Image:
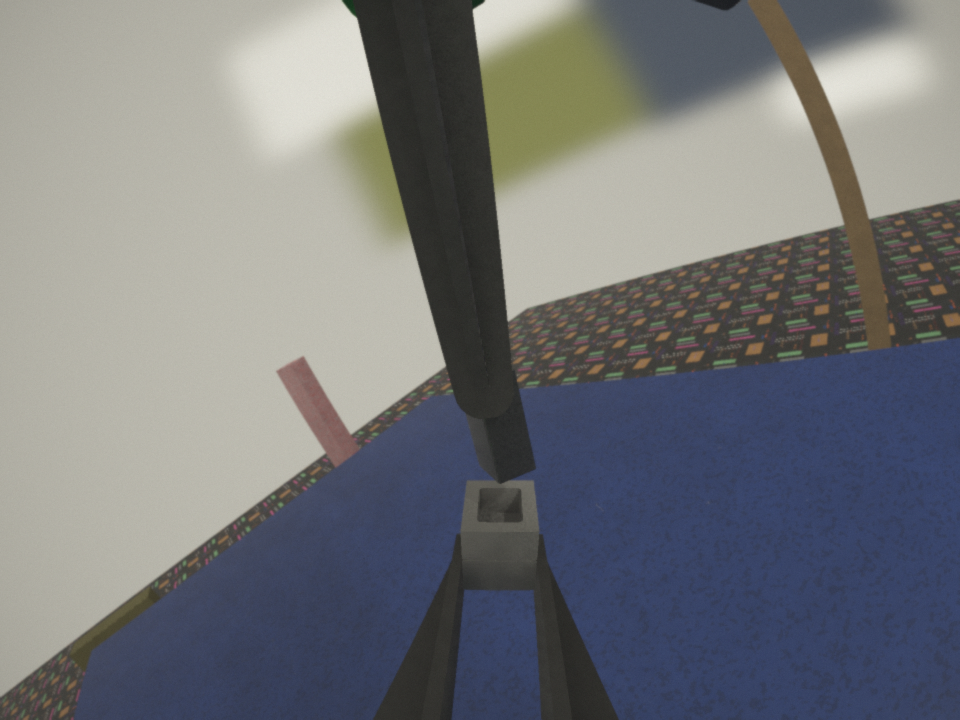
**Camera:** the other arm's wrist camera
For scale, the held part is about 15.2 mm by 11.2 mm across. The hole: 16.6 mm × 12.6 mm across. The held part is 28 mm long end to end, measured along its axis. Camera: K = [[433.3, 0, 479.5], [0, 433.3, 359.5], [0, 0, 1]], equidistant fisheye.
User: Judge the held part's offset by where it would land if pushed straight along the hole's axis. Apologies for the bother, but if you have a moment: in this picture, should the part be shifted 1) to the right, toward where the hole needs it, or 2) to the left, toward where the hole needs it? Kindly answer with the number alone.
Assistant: 2
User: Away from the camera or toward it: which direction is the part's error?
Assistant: Away from the camera.
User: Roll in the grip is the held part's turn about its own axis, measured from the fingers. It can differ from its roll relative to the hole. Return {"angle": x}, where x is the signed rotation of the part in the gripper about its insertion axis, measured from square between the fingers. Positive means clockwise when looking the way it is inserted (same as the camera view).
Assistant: {"angle": -25}
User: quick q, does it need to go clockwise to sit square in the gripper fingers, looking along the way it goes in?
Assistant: yes
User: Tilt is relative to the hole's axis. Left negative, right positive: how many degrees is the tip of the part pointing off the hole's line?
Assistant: 13°
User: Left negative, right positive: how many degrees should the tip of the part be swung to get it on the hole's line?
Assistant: -13°
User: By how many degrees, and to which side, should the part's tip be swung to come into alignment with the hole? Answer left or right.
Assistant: 13 degrees, left
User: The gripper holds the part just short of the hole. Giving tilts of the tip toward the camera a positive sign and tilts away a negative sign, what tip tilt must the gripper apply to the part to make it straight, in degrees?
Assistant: -5°
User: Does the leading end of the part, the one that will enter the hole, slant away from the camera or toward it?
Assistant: toward
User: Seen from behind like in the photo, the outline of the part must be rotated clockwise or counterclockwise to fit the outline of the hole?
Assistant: clockwise
